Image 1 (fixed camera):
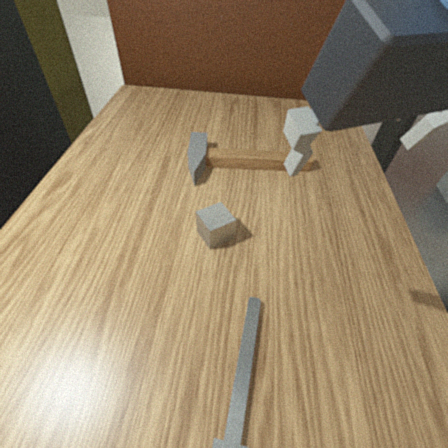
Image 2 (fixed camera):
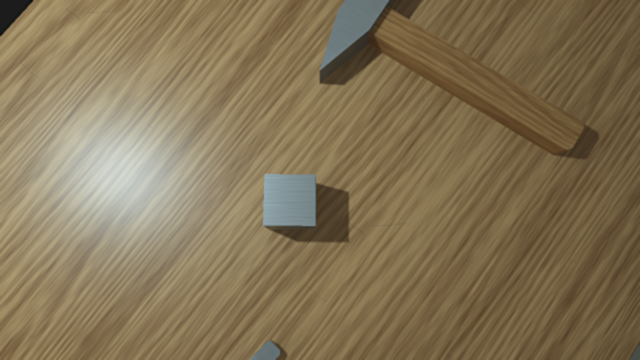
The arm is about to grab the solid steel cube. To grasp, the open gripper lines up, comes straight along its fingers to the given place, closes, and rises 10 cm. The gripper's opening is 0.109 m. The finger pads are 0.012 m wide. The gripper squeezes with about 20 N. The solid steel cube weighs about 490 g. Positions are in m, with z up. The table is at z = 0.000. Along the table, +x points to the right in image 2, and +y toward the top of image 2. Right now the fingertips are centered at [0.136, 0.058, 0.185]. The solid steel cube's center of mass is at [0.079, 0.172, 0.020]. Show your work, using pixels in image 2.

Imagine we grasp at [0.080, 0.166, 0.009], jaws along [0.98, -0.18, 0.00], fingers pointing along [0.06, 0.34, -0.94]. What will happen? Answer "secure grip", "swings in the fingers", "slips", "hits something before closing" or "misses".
Open fingertips: [227, 200] and [357, 224]
Their height above the table: 0.009 m
Way in: clear.
The fingers overlap it by 0.034 m from their tips.
Width at the pads: 0.042 m
Once gripped, the pads press on it about 5° from head-on.
Weight: about 490 g
Center of mass: [290, 202]
The pads can hold that.
Answer: secure grip
